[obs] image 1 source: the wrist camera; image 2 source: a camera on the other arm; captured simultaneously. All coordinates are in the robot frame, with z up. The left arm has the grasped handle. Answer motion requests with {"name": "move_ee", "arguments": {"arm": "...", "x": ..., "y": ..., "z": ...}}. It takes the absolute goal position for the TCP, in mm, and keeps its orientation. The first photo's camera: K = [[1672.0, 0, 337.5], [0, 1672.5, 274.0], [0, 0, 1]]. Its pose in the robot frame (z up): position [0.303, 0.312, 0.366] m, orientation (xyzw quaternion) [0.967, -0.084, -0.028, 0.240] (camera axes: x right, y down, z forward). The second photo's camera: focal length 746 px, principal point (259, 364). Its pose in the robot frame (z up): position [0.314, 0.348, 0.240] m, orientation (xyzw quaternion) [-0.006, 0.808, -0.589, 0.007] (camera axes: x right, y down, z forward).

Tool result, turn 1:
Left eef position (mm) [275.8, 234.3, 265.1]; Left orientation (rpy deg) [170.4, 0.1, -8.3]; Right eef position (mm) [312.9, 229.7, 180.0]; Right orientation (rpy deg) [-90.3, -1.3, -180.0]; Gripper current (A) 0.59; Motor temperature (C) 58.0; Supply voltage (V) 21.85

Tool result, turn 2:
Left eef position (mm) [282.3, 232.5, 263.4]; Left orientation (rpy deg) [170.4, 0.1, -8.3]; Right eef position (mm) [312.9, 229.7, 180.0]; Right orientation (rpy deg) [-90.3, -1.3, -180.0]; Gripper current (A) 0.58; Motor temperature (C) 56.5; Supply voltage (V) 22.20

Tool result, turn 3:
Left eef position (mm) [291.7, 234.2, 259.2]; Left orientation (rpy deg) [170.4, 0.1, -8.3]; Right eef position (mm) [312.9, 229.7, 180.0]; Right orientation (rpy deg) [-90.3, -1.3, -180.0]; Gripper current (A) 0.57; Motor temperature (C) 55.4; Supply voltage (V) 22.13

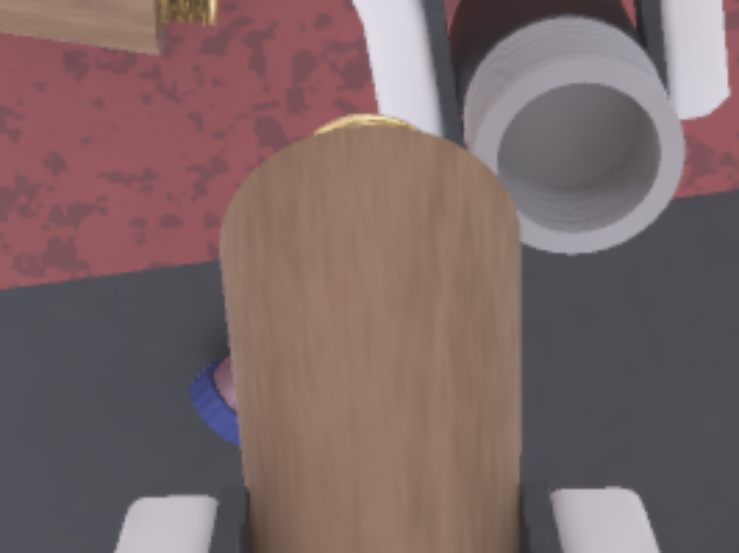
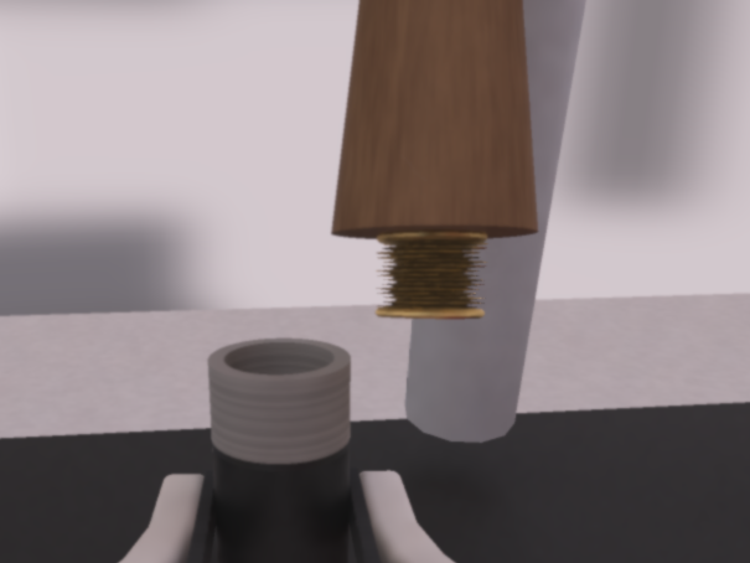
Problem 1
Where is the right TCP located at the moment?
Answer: [312.9, 229.7, 180.0]
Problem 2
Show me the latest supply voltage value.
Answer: 22.13 V
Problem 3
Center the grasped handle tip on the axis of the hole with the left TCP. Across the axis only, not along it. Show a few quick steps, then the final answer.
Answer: Now at [291.7, 234.2, 259.2]
Move by [21.7, -5.6, -0.5]
x: 291.7 + 21.7 = 313.4
y: 234.2 - 5.6 = 228.6
z: 259.2 - 0.5 = 258.7
Answer: {"name": "move_ee", "arguments": {"arm": "left", "x": 313.4, "y": 228.6, "z": 258.7}}
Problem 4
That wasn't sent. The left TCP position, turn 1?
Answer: [275.8, 234.3, 265.1]
